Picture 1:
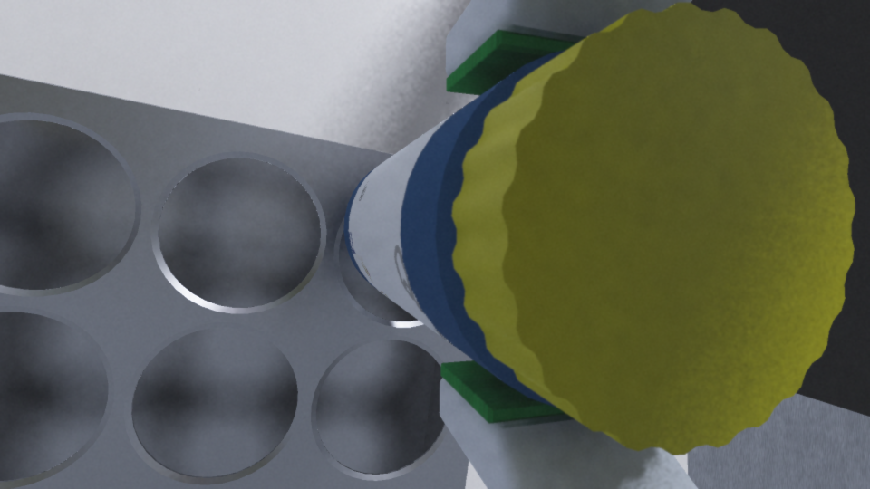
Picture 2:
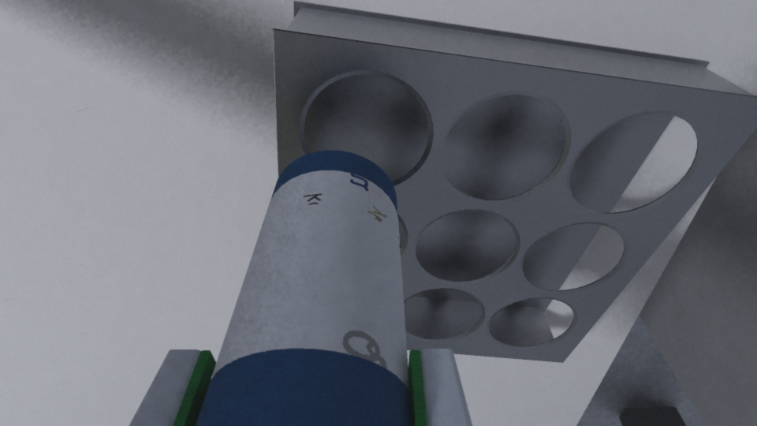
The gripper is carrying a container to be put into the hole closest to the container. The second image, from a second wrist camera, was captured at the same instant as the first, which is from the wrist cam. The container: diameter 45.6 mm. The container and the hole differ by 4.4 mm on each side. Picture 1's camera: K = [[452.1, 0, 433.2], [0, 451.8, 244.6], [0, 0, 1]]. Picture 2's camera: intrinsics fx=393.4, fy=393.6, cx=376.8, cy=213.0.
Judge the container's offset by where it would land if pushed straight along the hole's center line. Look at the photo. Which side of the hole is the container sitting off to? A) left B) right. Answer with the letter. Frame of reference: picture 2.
A
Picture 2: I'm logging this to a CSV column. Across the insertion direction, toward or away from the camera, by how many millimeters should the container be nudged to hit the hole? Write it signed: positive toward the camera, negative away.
8
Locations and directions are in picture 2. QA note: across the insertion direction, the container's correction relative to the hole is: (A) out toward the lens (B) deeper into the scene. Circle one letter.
A
